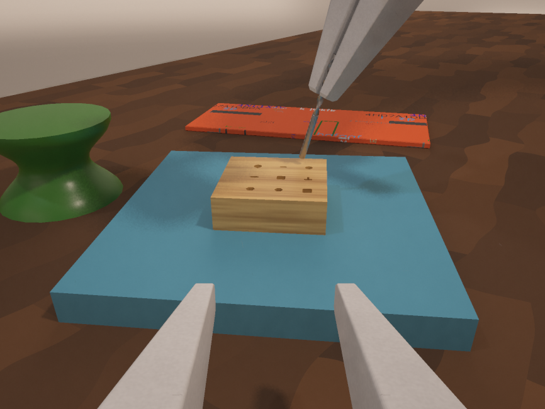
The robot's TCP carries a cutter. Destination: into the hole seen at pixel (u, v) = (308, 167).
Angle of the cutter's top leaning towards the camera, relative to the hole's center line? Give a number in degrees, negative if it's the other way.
5.4

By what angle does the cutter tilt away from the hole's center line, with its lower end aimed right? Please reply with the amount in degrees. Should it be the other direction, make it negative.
-14.9

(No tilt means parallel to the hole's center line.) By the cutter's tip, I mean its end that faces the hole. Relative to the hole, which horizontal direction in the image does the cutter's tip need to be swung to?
Right

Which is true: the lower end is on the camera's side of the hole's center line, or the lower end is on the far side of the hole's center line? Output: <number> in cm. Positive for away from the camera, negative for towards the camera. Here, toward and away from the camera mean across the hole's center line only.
0.45

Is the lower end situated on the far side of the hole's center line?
yes

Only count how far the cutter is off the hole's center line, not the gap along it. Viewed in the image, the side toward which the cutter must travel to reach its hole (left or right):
Right

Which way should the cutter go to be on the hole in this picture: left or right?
right
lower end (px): (301,157)
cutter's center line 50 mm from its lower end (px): (334,56)
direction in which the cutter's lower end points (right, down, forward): [-0.23, 0.80, 0.55]
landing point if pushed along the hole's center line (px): (301,164)
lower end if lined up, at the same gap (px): (309,161)
